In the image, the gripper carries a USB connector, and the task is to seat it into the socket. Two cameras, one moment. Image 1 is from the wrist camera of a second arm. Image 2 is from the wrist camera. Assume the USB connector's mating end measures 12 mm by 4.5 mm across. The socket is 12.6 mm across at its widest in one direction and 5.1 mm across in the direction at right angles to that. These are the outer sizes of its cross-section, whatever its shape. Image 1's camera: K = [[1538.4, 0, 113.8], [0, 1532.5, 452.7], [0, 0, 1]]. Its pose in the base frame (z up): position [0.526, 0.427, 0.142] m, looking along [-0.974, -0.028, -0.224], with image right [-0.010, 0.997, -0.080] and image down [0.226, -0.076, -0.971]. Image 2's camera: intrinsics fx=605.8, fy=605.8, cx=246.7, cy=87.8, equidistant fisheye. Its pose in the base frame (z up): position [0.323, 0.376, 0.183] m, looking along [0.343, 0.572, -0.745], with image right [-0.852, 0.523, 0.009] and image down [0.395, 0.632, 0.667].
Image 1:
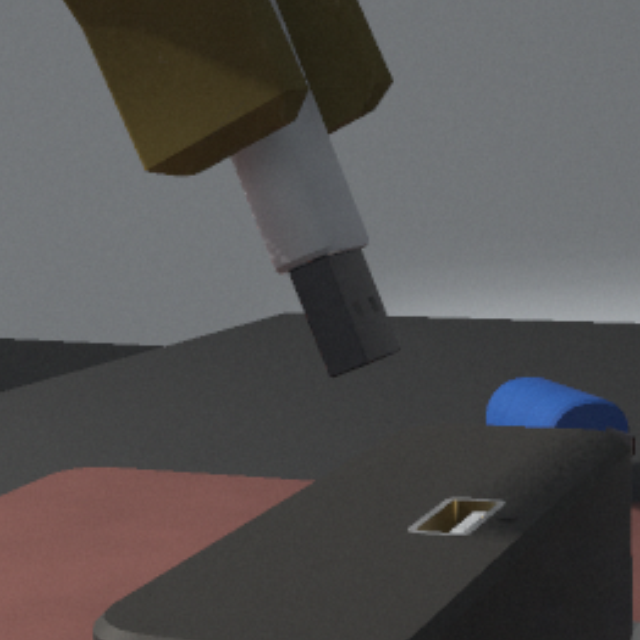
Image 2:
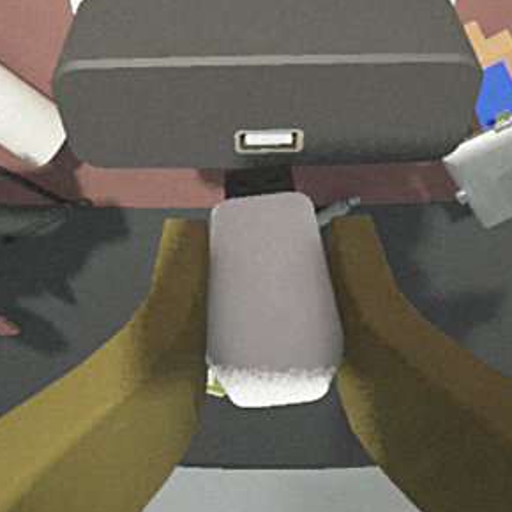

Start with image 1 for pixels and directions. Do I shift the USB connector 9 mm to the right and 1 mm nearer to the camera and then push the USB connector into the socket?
Not yet. Tilt the USB connector's back end 19 deg to the right and 9 deg nearer to the camera, pivoting on its tip. Roll it 5 deg clockwise, as seen from its back end. Then make that move, and push it straight in.
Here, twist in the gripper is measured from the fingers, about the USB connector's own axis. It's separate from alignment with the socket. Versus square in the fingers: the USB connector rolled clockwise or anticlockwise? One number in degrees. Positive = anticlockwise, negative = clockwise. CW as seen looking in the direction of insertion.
6
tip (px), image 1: (366, 364)
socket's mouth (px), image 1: (457, 516)
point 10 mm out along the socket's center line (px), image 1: (454, 425)
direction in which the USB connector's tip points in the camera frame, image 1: [0.37, 0.93, 0.00]
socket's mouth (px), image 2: (269, 141)
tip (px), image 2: (258, 177)
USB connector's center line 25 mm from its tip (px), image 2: (266, 260)
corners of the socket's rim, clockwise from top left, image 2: (239, 133), (299, 132), (298, 148), (239, 150)
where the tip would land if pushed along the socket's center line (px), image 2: (256, 112)
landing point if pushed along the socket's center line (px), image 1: (373, 517)
